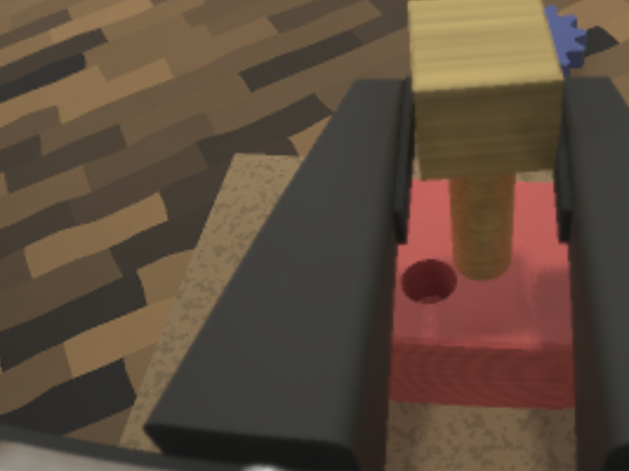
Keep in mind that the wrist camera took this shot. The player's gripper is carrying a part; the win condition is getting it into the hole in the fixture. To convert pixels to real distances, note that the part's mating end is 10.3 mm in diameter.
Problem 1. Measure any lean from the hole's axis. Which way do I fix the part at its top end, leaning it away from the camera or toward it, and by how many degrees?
Away from the camera, 3°
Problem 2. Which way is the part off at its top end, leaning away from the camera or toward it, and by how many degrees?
Toward the camera, 3°
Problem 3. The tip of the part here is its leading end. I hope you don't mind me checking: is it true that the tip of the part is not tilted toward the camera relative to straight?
Yes
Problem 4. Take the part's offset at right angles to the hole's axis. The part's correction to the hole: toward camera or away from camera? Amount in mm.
Away from camera, 6.4 mm.
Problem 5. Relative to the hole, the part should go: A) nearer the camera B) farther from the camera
B
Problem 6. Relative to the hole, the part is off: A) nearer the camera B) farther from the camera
A
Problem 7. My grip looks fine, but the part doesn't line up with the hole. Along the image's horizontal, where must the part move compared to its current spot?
To the left of it.
